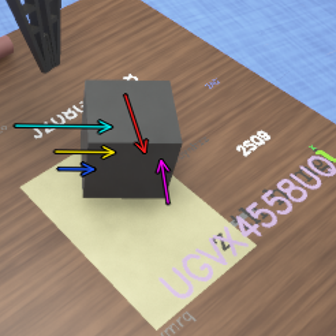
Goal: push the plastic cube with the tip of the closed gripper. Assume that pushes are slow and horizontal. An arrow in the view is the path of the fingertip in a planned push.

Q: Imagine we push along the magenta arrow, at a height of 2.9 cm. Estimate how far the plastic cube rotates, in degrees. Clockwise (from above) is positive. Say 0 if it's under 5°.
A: -27

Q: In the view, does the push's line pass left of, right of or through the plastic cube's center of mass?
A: Right of it

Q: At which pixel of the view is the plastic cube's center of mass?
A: (125, 140)

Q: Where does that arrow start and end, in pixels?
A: From (168, 203) to (161, 160)
